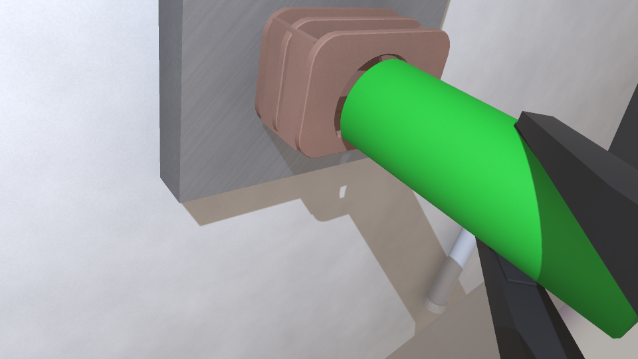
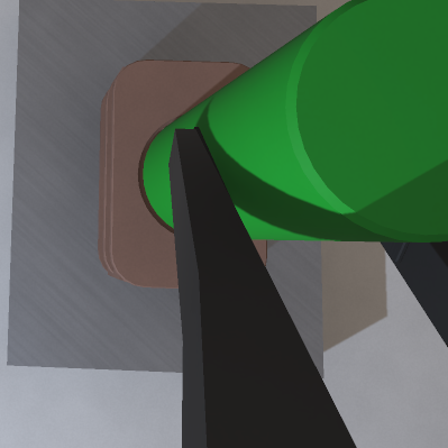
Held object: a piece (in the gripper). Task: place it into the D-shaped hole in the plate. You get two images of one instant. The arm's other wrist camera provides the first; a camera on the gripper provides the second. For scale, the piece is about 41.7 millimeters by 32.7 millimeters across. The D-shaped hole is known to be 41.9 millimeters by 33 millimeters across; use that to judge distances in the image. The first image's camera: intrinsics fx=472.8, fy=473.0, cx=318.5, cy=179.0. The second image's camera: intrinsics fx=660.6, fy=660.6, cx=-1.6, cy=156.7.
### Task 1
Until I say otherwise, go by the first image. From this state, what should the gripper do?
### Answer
It's lined up and straight, so slide it straight in.
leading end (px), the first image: (377, 105)
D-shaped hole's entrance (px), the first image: (375, 104)
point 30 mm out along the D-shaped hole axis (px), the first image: (427, 136)
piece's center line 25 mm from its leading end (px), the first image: (420, 132)
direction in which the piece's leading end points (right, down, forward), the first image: [-0.59, -0.52, 0.62]
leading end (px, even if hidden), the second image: (204, 175)
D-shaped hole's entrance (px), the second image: (203, 176)
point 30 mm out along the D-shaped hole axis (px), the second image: (232, 167)
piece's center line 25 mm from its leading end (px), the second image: (229, 168)
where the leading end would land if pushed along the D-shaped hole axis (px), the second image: (203, 176)
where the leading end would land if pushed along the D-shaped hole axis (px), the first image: (375, 104)
